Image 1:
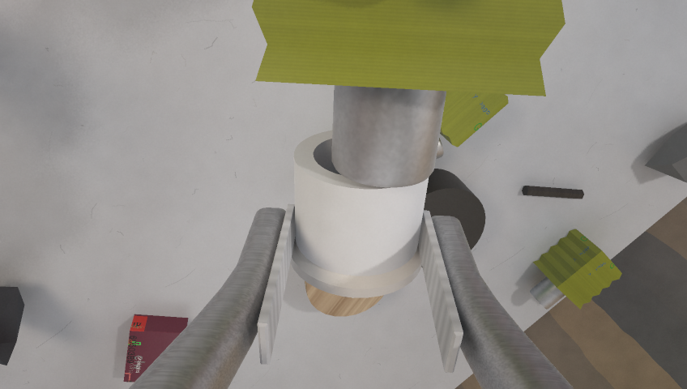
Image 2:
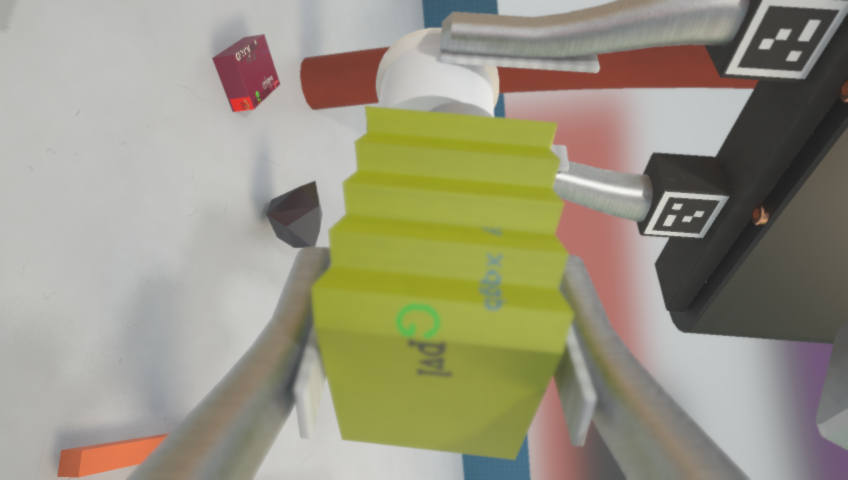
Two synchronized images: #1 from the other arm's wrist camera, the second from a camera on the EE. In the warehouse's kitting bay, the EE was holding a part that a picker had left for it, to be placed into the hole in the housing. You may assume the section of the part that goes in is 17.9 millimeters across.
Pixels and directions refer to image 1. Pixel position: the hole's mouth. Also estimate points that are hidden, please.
(362, 154)
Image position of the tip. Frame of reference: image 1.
(382, 165)
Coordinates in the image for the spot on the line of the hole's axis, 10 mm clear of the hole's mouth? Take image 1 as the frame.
(365, 102)
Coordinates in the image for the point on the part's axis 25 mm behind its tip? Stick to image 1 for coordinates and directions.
(397, 11)
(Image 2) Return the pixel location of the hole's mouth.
(433, 147)
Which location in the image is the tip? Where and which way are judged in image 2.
(459, 137)
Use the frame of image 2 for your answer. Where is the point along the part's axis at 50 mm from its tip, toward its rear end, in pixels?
(436, 362)
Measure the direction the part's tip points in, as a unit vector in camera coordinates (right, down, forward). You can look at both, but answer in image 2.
[0.10, -0.76, 0.65]
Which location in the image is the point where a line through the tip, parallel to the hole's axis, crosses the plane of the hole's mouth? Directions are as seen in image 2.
(459, 135)
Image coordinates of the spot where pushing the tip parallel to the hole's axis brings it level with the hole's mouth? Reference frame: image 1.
(382, 168)
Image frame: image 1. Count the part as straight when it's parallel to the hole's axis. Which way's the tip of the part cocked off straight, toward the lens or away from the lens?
Toward
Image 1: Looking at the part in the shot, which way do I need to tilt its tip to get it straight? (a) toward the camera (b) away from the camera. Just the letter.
b
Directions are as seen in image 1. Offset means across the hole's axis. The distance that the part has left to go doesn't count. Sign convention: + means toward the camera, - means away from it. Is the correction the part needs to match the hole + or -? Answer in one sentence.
The correction is -.
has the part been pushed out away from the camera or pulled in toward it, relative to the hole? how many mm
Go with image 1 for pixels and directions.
pulled in toward the camera, 5 mm
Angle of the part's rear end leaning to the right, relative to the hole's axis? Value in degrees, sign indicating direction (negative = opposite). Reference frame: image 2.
-2.9
